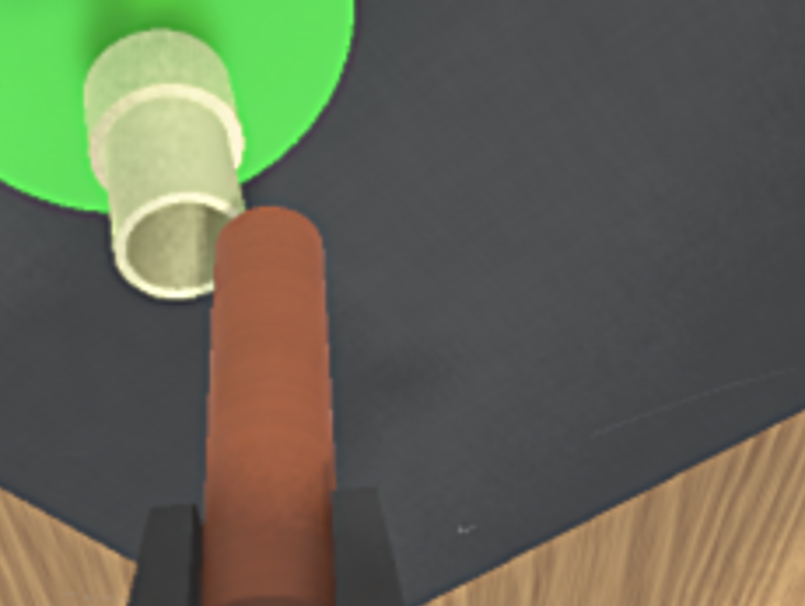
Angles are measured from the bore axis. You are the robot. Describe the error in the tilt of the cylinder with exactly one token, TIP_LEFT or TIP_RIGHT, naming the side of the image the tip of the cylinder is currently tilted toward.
TIP_RIGHT
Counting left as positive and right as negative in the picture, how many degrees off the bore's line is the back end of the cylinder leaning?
8.2°
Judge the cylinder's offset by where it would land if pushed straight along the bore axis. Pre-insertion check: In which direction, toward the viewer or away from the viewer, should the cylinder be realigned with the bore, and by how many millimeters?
Away from the viewer, 3.6 mm
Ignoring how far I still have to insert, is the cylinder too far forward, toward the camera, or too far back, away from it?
It's too far forward.
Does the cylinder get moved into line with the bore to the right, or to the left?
left
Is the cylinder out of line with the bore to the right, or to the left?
right
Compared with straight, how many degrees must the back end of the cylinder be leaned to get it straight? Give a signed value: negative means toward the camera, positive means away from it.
+4.4°
